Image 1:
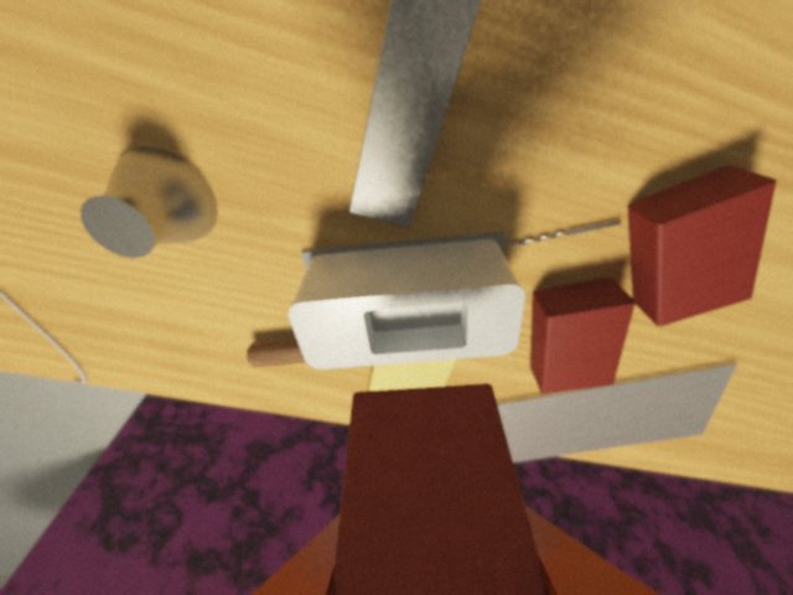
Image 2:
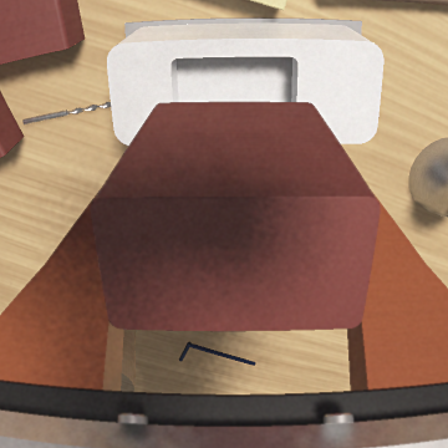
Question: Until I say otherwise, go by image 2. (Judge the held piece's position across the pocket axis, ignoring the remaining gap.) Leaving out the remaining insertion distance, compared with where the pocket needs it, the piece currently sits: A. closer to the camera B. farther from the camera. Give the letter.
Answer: B
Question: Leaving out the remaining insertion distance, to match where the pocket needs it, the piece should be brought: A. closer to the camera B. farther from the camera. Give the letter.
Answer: A
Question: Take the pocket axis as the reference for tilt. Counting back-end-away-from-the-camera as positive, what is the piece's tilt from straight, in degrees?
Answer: -4 degrees
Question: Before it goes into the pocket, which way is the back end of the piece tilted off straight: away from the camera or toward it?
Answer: The back end is tilted 4° toward the camera.
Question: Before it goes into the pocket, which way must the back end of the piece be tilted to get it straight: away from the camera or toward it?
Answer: The back end must be tilted 4° away from the camera.
